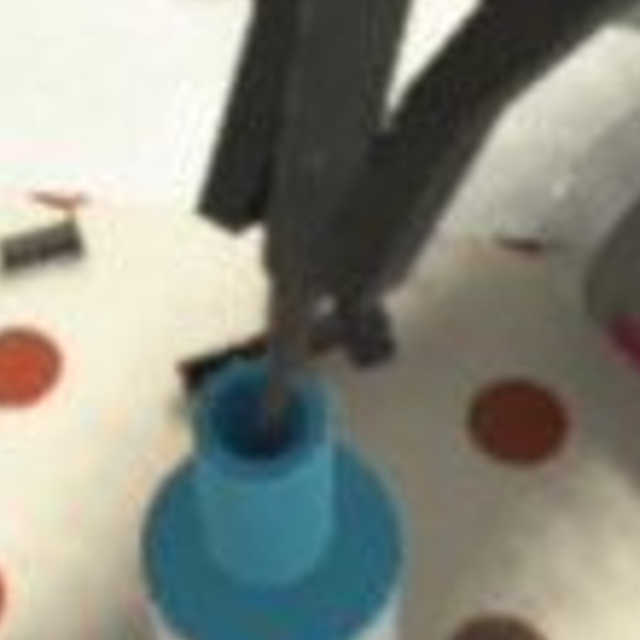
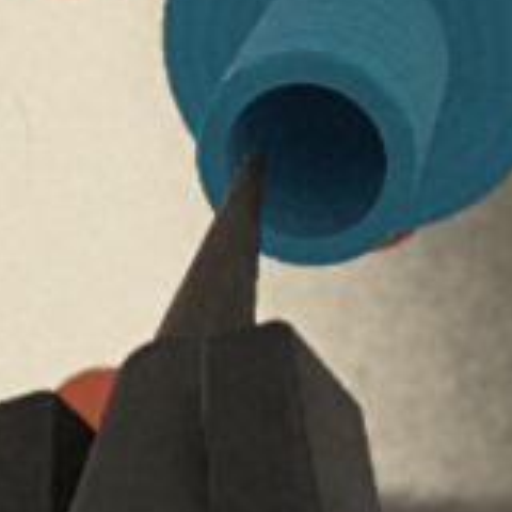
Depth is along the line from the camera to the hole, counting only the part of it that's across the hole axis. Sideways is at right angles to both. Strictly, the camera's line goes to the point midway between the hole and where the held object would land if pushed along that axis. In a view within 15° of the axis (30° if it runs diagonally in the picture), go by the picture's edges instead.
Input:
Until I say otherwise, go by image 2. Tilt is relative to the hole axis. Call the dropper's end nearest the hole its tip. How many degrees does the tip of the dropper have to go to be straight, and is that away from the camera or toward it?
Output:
10°, away from the camera

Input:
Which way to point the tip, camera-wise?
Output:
Away from the camera.

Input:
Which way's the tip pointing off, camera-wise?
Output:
Toward the camera.

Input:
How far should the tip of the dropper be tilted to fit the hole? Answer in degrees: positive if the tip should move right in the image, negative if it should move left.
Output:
+6°

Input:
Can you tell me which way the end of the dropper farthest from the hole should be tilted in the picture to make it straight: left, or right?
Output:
Left

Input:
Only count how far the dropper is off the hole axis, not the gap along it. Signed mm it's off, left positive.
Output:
3.2 mm
